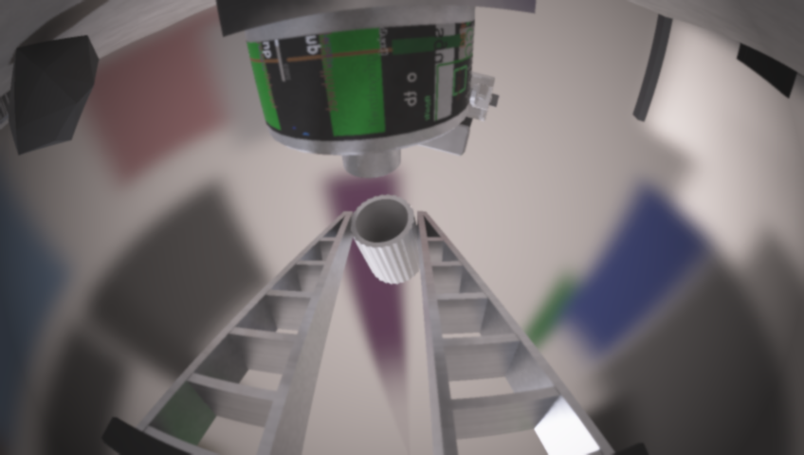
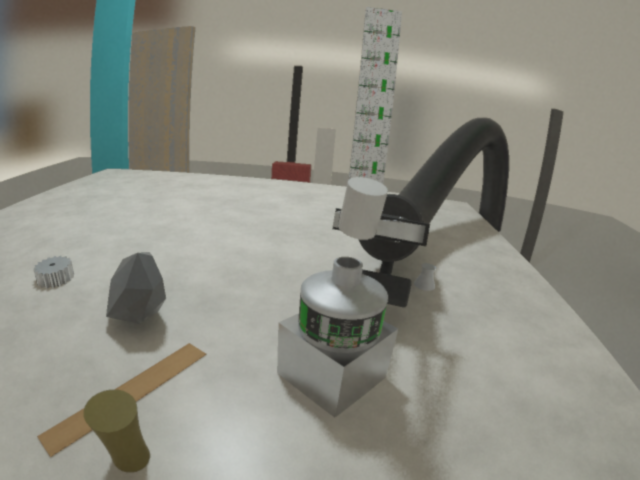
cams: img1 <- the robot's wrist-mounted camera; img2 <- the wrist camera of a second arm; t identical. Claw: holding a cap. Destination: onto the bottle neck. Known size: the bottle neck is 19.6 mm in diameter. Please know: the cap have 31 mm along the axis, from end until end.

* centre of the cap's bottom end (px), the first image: (381, 219)
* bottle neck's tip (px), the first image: (372, 161)
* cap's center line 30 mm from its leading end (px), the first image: (396, 258)
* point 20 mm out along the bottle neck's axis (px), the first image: (376, 206)
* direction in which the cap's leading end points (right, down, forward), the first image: [-0.17, -0.57, -0.80]
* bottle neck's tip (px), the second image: (348, 262)
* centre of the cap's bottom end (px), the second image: (357, 228)
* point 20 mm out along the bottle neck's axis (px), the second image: (352, 234)
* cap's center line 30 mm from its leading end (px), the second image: (367, 186)
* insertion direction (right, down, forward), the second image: [-0.09, 0.93, 0.37]
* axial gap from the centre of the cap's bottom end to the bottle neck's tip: 22.6 mm
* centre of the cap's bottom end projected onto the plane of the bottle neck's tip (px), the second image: (352, 260)
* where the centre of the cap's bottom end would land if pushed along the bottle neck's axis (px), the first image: (376, 169)
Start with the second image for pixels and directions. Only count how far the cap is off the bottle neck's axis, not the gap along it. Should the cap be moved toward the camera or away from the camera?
toward the camera
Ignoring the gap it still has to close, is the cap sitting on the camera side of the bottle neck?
No
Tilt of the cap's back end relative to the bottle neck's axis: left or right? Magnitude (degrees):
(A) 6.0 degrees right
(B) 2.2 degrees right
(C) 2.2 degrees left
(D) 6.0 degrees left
A
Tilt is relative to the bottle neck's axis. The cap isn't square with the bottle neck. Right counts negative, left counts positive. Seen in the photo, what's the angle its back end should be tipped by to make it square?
6.0°
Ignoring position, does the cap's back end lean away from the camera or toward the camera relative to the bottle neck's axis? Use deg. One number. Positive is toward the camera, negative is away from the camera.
11.1
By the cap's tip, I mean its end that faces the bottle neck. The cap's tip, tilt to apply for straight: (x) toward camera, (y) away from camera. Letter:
x
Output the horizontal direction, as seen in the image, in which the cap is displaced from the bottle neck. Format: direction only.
right
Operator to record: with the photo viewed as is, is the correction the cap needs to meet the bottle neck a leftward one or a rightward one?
Leftward
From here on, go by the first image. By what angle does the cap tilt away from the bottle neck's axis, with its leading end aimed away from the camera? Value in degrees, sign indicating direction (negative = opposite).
-8.4
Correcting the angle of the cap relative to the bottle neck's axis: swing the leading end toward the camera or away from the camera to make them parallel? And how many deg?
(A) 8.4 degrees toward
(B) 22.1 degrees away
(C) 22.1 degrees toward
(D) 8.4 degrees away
D
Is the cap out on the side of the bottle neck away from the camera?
No
